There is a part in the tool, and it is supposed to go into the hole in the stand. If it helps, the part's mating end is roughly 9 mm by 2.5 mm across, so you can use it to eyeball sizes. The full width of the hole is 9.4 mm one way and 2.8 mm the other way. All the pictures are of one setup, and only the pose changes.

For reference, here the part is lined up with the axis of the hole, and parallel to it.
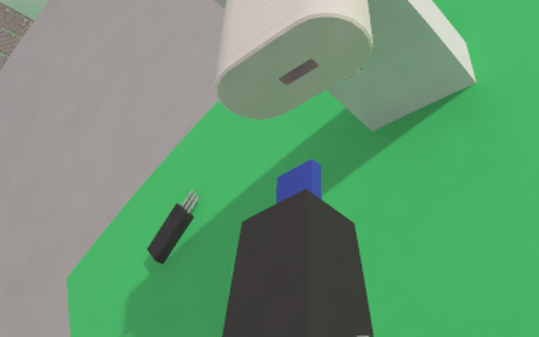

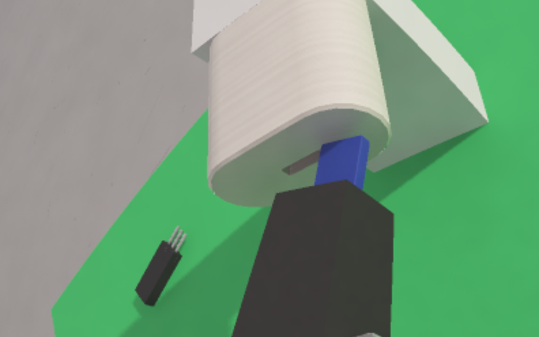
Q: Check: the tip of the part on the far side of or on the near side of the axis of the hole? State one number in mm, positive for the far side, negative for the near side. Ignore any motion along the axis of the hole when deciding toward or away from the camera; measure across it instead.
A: -7

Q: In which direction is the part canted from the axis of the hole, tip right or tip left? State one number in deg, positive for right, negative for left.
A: 14

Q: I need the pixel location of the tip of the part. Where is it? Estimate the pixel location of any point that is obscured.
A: (345, 142)

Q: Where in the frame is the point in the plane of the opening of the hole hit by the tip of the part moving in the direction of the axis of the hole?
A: (344, 136)

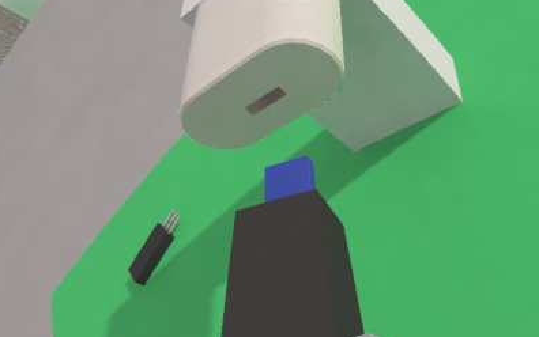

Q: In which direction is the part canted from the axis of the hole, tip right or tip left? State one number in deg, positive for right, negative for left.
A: -3

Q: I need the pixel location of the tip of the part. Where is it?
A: (288, 164)

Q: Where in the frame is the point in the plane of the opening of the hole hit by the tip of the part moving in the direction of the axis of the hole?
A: (289, 101)

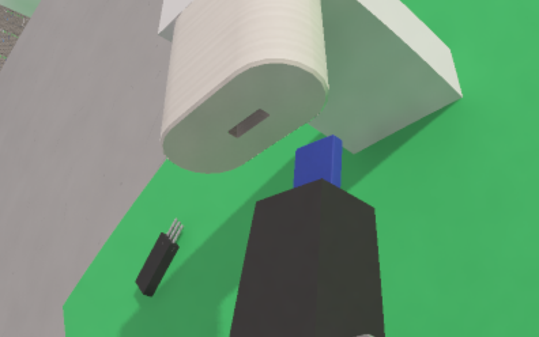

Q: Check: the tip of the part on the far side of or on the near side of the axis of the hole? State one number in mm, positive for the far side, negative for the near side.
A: -5

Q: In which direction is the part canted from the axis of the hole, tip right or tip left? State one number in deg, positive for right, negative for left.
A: 5

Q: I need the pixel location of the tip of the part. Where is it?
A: (318, 144)

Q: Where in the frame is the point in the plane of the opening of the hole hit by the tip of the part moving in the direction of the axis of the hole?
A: (316, 105)
